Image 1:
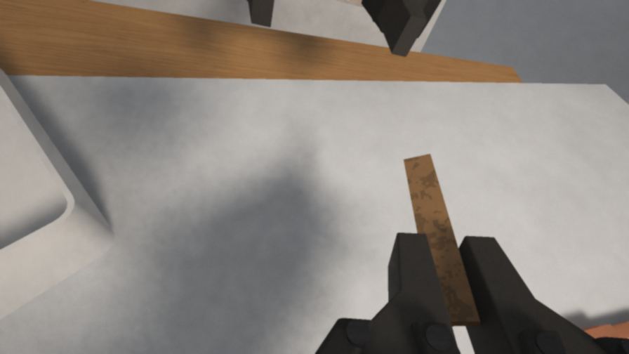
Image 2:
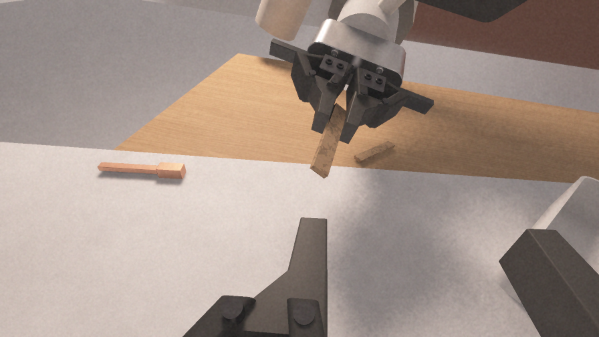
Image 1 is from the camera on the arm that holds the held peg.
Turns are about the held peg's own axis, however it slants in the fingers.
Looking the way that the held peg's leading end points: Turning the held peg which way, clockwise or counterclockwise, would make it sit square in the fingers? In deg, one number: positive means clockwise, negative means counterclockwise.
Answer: +21
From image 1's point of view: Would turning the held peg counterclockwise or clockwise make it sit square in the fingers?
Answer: clockwise
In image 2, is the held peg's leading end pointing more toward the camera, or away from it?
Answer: toward
